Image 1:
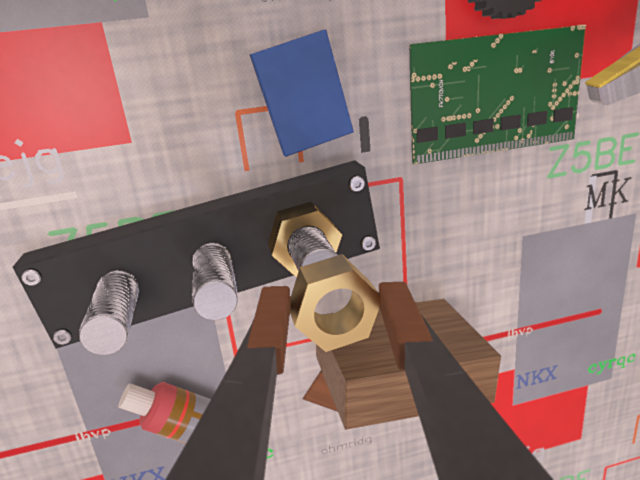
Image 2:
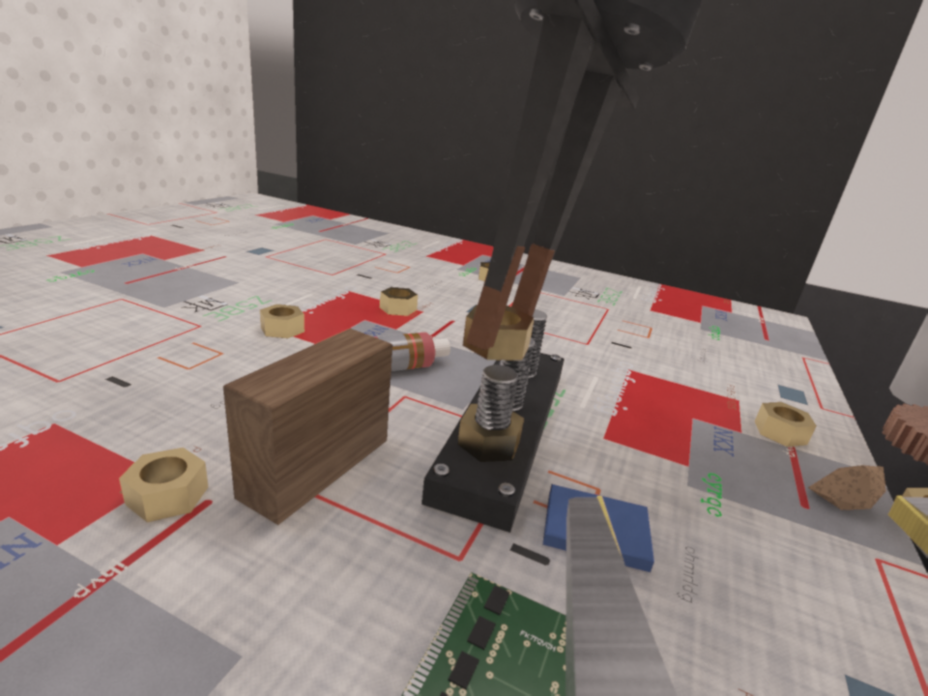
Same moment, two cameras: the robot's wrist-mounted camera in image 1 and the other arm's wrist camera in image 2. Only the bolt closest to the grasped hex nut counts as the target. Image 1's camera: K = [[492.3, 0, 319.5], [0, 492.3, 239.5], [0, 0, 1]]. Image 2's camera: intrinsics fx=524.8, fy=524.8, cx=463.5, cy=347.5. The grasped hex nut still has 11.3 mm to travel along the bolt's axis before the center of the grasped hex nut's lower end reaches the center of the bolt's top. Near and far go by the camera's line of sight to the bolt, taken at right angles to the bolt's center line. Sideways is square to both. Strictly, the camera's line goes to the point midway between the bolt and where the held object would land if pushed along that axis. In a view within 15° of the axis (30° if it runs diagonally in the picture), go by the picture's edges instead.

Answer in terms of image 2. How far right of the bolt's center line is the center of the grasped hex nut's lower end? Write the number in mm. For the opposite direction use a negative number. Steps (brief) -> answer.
Leading end at x=496, y=346, bolt at x=500, y=372
Gap along the axis ≈ 11.3 mm
Pushed straight on, it lands at x=492, y=369
Its miss has a component of 8.4 px left
Scale that way ≈ 2.33 px/mm
Offset = 8.4 / 2.33 = 3.6 mm
=> -3.6
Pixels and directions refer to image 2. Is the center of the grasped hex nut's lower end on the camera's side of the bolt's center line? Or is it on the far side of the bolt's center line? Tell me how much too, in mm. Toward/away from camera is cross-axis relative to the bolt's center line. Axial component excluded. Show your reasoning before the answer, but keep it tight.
Image 2: leading end at x=496, y=346, bolt at x=500, y=372
Image 1: leading end at x=328, y=292, bolt at x=321, y=268
Let g be the gap along the axis, d the offset away from image 2's camera, and s the offset to the right in image 2
s ≈ -3.6 mm
In image 2 it looks 10.7 mm out along the axis: 0.88 g + 0.47 d = 10.7
In image 1 it looks -1.9 mm across the axis (right is positive): -1.0 d + 0.08 s = -1.9
Solving: g = 11.3 mm, d = 1.6 mm
=> Far side, 1.6 mm
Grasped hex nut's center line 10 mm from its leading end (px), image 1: x=336, y=306
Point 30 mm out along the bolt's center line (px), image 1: x=344, y=308
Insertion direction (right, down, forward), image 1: [-0.23, -0.35, 0.91]
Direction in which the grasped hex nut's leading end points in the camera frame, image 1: [-0.23, -0.35, 0.91]
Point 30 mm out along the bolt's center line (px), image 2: x=510, y=308
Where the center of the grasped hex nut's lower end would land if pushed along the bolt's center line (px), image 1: x=321, y=278
